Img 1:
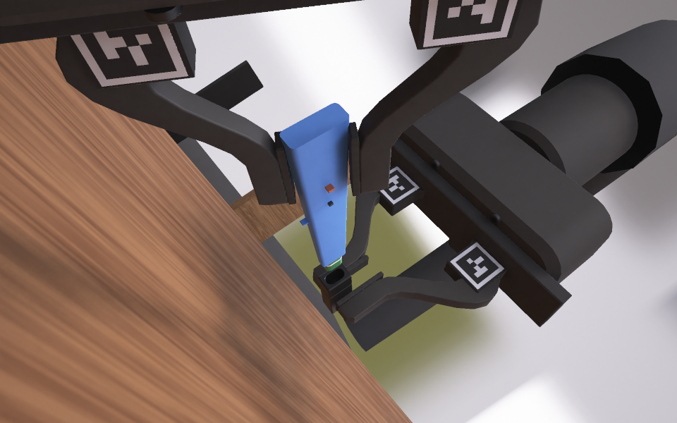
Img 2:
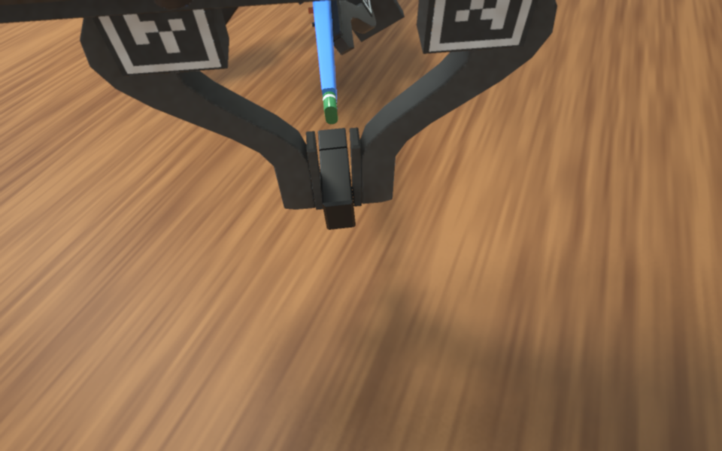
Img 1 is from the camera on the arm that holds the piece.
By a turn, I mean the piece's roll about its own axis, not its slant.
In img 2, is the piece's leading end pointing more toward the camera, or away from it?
toward
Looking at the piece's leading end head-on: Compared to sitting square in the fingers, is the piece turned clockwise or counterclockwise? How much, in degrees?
28 degrees clockwise
